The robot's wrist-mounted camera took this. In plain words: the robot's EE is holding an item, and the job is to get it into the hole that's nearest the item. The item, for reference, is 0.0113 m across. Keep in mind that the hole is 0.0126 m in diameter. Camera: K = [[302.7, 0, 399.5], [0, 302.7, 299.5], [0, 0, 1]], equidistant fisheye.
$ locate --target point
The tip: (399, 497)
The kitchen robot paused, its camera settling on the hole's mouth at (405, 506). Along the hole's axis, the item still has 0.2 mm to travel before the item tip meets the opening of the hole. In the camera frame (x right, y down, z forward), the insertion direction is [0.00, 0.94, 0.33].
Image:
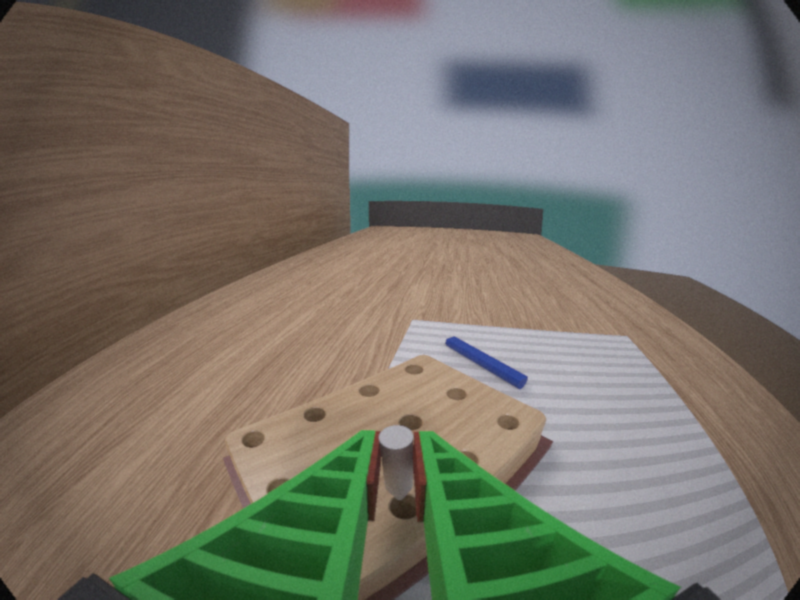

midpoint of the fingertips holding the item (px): (397, 448)
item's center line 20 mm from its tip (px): (397, 469)
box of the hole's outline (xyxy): [389, 494, 420, 518]
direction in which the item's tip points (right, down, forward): [0.03, 0.94, 0.34]
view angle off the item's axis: 33 degrees
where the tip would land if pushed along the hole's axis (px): (399, 497)
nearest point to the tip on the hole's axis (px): (405, 506)
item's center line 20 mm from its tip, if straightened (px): (399, 469)
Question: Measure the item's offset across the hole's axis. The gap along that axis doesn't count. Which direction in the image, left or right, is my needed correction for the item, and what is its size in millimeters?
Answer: Right, 2 mm
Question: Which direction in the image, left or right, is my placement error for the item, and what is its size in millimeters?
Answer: Left, 2 mm
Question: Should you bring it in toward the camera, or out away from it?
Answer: In toward the camera
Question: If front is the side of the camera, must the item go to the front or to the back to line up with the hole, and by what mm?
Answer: To the front, 4 mm.
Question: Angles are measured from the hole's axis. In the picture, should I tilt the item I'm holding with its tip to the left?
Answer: Yes
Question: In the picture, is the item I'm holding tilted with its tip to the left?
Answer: No
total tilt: 2 degrees
